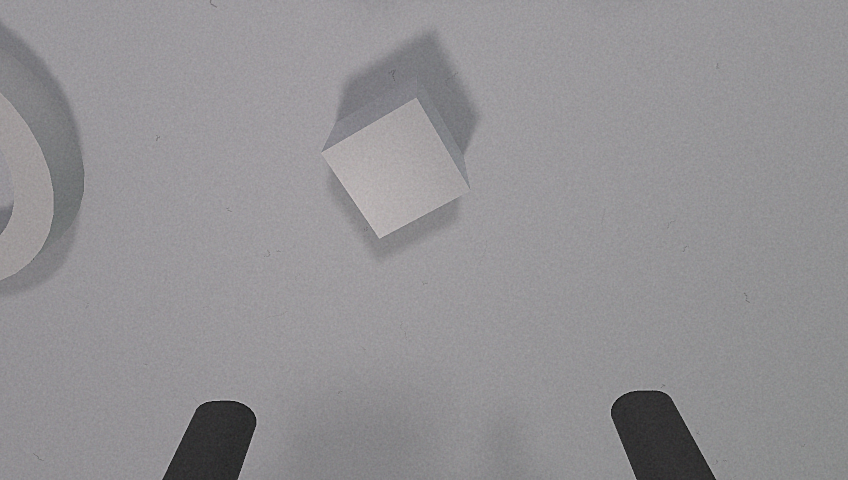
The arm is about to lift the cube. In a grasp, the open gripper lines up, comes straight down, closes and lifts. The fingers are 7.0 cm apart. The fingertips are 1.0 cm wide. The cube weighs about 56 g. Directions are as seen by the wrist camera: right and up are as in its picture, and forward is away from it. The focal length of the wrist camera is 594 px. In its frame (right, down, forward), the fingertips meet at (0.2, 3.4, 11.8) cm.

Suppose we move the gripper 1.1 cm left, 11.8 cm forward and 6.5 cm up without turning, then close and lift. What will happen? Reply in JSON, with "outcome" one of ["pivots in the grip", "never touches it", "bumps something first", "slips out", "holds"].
{"outcome": "holds"}

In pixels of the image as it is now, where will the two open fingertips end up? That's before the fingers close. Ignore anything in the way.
(313, 165) and (489, 161)

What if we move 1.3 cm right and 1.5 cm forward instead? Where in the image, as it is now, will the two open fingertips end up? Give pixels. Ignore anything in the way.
(335, 395) and (647, 388)

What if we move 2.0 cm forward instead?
(281, 390) and (583, 383)

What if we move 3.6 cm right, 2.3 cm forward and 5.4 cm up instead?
(436, 158) and (731, 150)
